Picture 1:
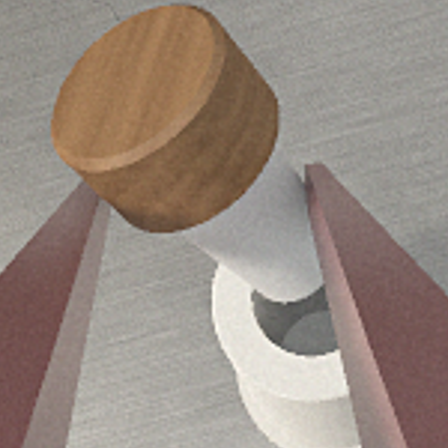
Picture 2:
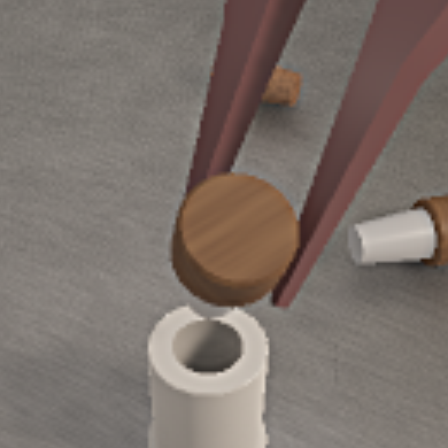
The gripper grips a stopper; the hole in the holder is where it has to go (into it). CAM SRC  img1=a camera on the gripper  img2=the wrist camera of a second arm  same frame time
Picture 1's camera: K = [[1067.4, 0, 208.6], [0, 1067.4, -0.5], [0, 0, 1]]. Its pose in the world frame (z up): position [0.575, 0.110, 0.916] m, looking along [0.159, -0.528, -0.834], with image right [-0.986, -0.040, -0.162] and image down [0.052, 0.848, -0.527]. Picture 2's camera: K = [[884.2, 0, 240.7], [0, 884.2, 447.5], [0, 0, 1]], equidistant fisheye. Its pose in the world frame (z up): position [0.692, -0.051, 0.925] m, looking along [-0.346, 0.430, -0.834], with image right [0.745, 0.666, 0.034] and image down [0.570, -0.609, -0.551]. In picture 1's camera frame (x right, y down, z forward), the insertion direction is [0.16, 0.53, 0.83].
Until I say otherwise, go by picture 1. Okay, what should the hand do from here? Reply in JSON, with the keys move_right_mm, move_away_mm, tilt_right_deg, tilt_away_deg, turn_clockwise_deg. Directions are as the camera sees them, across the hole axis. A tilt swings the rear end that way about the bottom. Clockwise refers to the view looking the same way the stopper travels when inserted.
{"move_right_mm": 0.6, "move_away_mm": 0.5, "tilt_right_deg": 18, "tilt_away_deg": -20, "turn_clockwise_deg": 0}
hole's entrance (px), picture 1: (309, 296)
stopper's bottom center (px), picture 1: (294, 258)
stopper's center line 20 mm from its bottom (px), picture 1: (225, 182)
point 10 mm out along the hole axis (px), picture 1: (304, 276)
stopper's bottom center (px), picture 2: (211, 292)
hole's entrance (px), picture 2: (207, 345)
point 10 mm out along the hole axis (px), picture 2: (207, 320)
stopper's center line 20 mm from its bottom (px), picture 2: (222, 265)
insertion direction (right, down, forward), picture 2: [-0.03, 0.55, 0.83]
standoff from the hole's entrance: 20.5 mm
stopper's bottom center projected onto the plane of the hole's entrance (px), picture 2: (210, 345)
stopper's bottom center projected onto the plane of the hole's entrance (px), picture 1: (307, 300)
